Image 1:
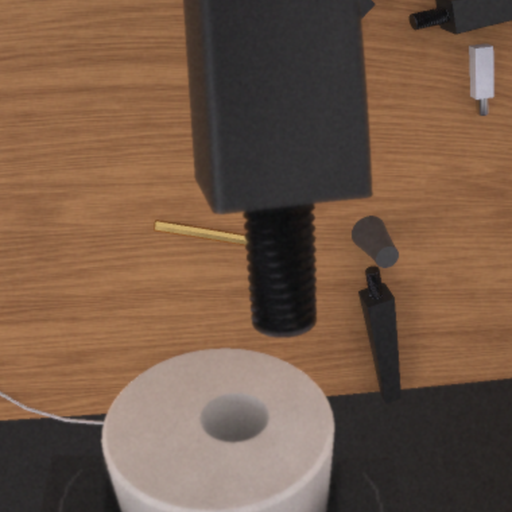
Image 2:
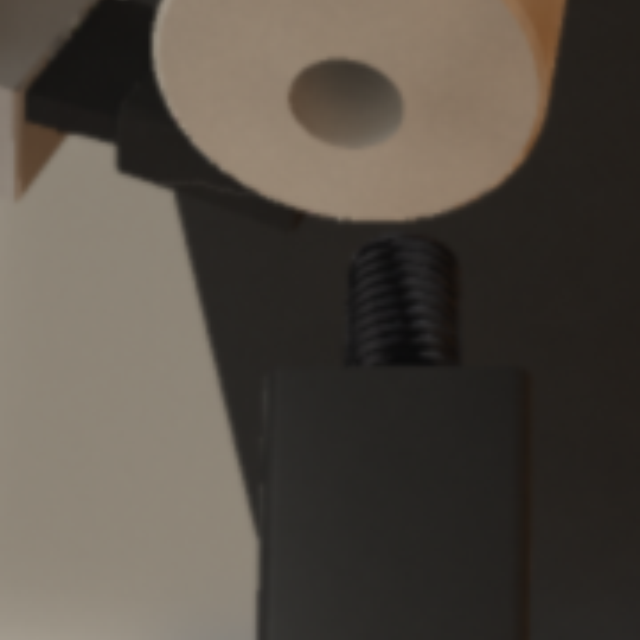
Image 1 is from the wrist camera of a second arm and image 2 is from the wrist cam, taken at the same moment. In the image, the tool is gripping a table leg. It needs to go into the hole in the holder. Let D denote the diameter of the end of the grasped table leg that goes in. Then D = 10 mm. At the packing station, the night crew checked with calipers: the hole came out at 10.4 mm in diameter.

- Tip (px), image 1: (284, 322)
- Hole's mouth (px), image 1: (234, 416)
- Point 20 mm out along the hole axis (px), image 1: (226, 307)
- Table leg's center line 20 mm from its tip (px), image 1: (277, 192)
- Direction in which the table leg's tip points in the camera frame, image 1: [0.08, 0.85, 0.51]
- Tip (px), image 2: (404, 268)
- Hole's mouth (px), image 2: (346, 104)
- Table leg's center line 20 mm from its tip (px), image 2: (401, 440)
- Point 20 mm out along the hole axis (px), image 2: (299, 254)
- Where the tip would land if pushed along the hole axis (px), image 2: (423, 188)
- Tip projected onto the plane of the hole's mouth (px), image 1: (284, 377)

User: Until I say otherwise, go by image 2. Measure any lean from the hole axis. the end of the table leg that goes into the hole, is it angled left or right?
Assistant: left

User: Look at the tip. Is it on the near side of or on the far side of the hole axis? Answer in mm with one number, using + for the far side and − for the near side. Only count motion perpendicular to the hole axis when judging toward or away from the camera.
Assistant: 7.6

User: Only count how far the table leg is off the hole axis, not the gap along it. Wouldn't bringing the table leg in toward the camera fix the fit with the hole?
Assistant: Yes

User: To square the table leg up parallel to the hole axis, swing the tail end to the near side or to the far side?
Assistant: Far side

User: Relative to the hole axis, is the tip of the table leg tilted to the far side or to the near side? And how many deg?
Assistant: 2 degrees to the far side
